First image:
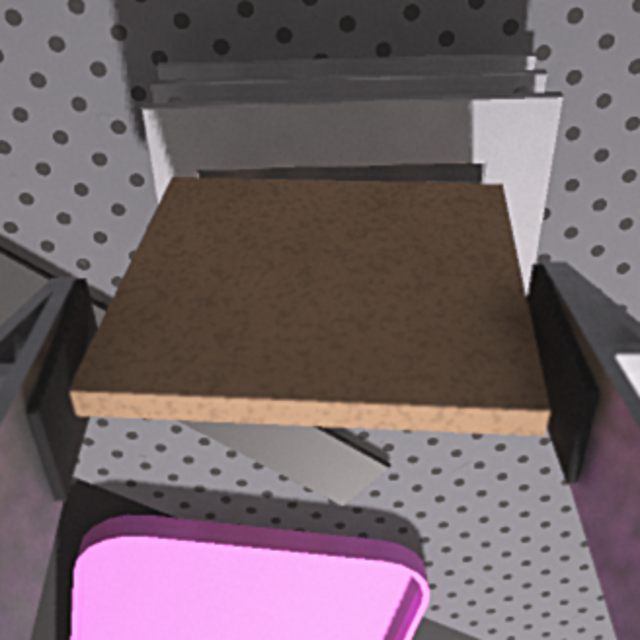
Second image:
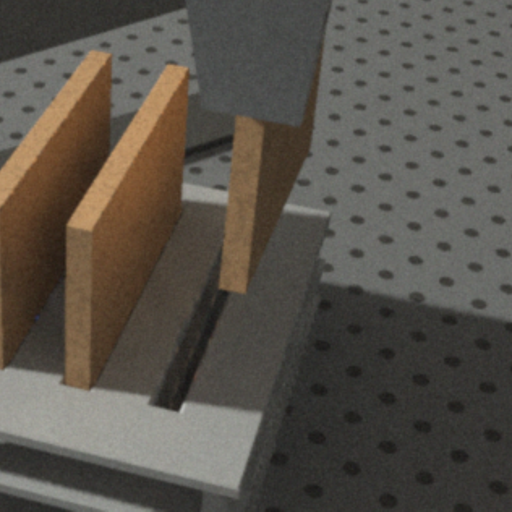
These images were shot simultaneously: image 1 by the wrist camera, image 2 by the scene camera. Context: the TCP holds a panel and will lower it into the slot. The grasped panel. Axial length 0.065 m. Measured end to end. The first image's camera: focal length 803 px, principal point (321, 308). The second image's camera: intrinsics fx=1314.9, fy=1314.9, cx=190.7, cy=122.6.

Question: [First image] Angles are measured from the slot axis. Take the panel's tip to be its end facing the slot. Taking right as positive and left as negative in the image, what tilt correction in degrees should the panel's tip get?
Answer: -6.2°
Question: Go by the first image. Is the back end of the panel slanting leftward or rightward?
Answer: It slants leftward.
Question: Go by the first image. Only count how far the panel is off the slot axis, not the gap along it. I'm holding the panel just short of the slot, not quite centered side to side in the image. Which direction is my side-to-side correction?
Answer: Rightward.
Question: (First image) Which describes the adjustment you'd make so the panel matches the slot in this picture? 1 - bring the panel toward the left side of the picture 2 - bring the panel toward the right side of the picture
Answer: 2
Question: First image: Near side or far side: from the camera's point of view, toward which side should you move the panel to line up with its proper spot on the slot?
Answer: Far side
